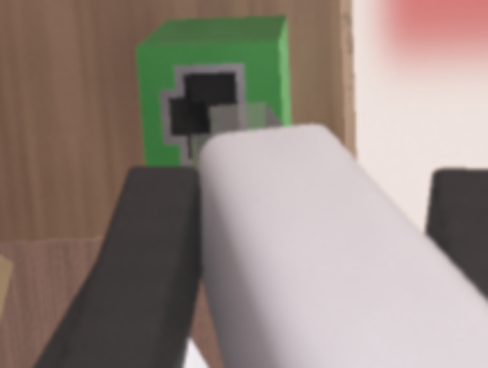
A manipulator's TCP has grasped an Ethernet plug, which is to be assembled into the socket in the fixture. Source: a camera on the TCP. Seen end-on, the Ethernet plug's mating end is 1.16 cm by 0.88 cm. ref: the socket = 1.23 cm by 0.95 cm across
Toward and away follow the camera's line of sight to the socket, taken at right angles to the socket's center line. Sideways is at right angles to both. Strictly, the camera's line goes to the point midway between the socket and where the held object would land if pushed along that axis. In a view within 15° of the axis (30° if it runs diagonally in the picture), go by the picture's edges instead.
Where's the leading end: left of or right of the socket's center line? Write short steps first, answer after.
Leading end at (238, 149), socket at (212, 115)
Gap along the axis ≈ 12.0 mm
Pushed straight in, it lands at (248, 116)
Its miss has a component of 34.2 px right
Scale that way ≈ 7.26 px/mm
Offset = 34.2 / 7.26 = 4.7 mm
=> Right
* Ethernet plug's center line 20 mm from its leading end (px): (279, 230)
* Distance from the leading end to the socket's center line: 5.0 mm
